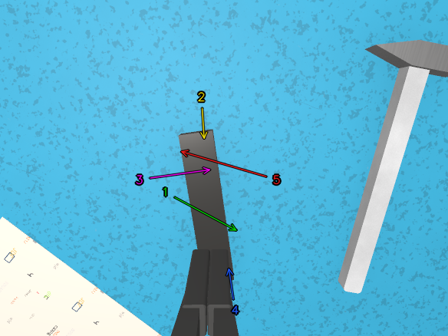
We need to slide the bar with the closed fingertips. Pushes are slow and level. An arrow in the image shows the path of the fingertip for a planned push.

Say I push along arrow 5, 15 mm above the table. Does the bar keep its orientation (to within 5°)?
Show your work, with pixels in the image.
The push goes from [266, 176] to [181, 151].
In the image, it goes mostly left.
The center of mass is at [208, 207].
The push's line passes above the center of mass.
Pushing left, above the center of mass, turns it counterclockwise.
Answer: No
